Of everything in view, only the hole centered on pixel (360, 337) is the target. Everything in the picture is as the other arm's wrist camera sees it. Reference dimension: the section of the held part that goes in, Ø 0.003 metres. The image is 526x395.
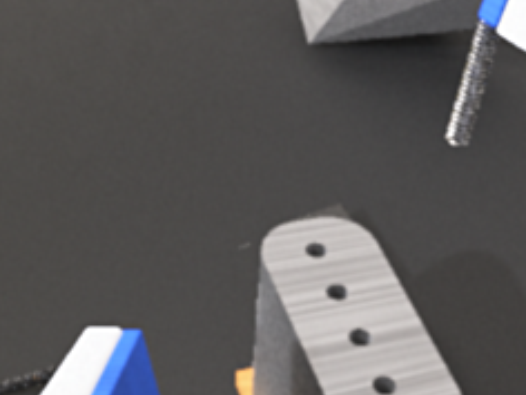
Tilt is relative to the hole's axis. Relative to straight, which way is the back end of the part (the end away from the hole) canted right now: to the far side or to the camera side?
Far side

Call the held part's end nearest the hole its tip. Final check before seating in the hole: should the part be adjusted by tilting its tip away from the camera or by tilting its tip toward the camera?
It should be adjusted by tilting its tip 3° away from the camera.

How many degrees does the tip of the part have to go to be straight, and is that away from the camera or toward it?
3°, away from the camera

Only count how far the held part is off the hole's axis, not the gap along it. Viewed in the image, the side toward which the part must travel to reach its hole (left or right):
Left

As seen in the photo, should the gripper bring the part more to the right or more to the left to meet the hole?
It should bring it more to the left.

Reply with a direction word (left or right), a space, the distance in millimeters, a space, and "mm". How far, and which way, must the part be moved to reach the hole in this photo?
left 7.3 mm
